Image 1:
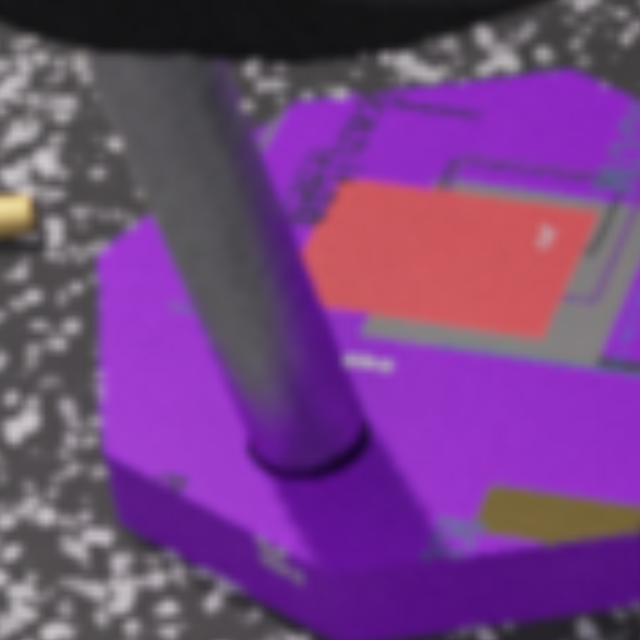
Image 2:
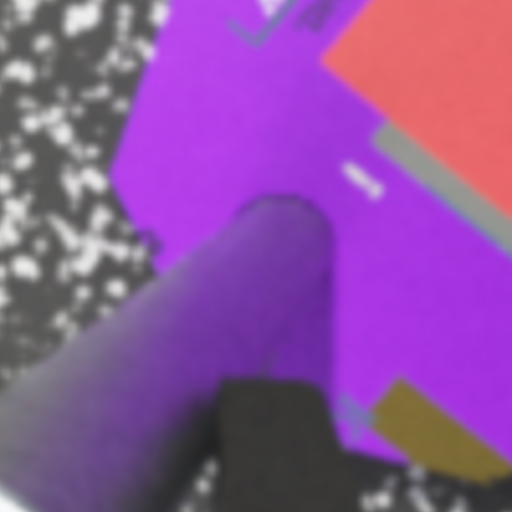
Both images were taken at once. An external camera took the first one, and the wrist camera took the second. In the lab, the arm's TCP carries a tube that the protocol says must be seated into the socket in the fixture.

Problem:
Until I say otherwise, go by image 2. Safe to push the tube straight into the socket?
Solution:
Not yet. Swing the tube's back end 9 degrees to the right and 3 degrees toward the top of the picture, pivoting on its tip. Then push it straight in.
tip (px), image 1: x=306, y=422
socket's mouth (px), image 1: x=309, y=438
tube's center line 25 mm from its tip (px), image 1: x=245, y=276
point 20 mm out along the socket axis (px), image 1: x=285, y=305
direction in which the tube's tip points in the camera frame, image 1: [0.11, 0.64, 0.76]
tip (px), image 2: x=280, y=248
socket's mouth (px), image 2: x=279, y=248
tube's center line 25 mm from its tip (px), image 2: x=252, y=279
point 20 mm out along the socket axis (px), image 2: x=287, y=262
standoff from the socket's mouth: 2.2 mm
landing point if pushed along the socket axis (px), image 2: x=279, y=247
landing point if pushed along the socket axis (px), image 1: x=308, y=436
